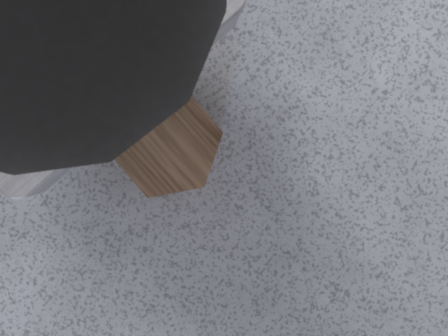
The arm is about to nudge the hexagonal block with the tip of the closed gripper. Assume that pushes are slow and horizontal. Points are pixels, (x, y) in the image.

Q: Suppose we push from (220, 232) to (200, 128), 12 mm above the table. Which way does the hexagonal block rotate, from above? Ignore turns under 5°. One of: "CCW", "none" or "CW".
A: CCW
